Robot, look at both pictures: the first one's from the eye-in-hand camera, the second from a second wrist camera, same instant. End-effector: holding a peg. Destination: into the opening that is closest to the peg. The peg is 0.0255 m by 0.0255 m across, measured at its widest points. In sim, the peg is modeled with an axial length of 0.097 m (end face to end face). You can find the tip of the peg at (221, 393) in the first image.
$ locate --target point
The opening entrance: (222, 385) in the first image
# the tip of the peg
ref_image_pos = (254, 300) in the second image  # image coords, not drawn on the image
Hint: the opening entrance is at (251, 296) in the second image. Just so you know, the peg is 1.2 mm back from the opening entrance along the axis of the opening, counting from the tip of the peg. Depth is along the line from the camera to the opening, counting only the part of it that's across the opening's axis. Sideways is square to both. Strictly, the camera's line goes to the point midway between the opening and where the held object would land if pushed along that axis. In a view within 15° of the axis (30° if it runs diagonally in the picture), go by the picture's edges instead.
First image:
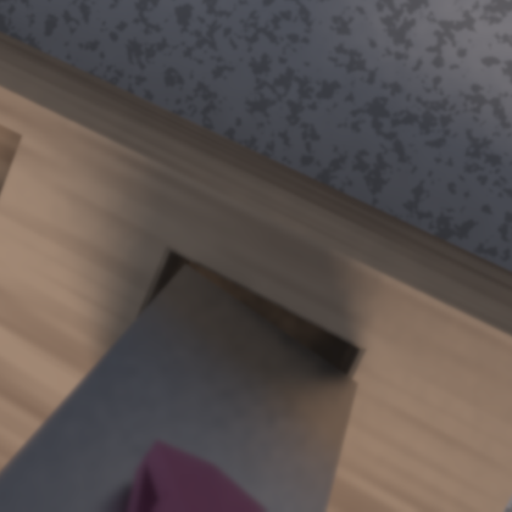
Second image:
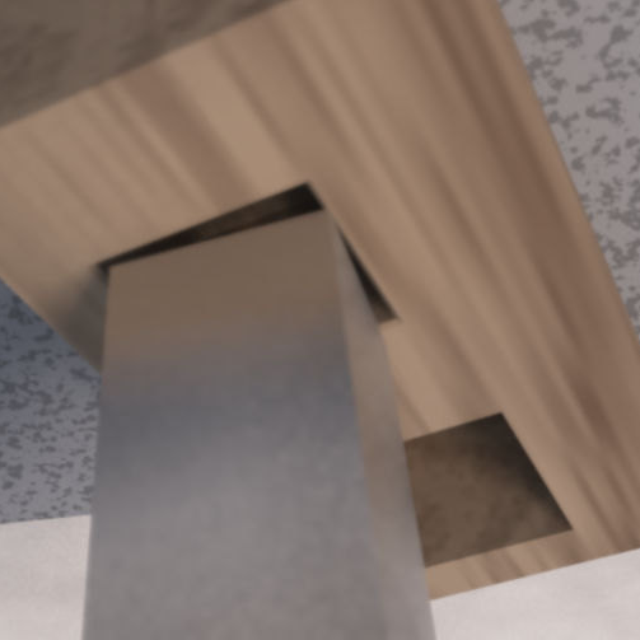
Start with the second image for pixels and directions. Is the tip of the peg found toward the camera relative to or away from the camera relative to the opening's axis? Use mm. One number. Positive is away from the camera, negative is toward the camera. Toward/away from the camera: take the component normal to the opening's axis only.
-0.5
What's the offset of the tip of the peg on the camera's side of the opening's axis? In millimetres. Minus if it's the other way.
0.5
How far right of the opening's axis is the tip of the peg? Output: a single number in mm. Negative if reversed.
0.3
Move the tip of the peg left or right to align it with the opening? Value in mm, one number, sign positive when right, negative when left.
-0.3
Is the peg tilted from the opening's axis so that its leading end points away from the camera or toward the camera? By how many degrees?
0.1° toward
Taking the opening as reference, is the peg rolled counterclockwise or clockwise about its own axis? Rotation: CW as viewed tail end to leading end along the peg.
Clockwise
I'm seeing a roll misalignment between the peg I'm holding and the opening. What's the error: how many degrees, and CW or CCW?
7.8° CW
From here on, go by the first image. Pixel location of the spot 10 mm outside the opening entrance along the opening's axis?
(204, 418)
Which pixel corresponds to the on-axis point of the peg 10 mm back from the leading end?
(203, 427)
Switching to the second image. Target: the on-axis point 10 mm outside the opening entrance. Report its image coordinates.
(255, 365)
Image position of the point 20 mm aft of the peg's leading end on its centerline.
(262, 450)
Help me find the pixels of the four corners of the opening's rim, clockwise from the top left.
(94, 267), (306, 186), (397, 322), (205, 386)
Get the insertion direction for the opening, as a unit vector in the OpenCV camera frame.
[-0.03, -0.67, 0.74]
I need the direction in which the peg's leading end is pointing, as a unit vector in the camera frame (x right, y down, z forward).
[-0.03, -0.67, 0.74]
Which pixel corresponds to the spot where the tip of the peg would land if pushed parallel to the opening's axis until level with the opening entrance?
(253, 293)
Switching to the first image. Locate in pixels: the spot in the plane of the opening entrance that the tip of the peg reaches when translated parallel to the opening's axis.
(223, 390)
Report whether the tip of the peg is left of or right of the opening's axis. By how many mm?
0.4 mm right
